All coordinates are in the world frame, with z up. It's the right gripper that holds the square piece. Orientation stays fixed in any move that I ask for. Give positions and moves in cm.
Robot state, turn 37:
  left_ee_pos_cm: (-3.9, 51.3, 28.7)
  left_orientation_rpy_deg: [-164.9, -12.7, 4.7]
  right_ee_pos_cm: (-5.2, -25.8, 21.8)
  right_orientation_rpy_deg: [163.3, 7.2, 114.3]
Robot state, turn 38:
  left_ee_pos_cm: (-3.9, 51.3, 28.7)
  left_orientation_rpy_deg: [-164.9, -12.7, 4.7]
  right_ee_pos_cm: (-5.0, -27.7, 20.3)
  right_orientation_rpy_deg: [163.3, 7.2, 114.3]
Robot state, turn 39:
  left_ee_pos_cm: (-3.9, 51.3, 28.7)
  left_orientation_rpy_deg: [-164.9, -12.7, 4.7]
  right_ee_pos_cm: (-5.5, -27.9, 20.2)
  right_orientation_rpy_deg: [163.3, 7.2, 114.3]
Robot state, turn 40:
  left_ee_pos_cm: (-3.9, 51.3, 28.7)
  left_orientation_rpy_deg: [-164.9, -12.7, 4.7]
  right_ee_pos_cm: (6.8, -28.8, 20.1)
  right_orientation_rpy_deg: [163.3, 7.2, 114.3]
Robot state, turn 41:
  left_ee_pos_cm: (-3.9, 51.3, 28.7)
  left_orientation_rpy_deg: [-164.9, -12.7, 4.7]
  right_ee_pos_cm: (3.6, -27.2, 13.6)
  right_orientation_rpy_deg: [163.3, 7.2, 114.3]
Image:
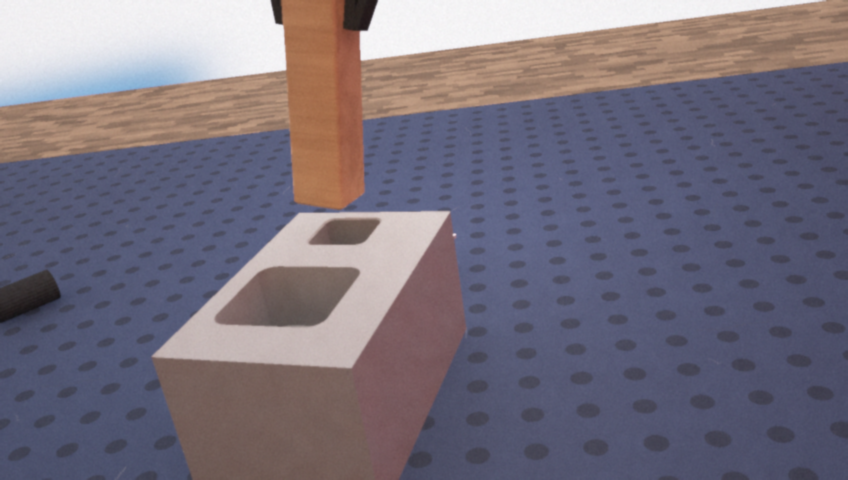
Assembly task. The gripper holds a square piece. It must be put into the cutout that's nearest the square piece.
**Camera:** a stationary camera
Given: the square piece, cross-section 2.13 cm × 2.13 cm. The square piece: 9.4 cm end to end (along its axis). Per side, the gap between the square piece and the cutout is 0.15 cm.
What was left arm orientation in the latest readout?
[-164.9, -12.7, 4.7]
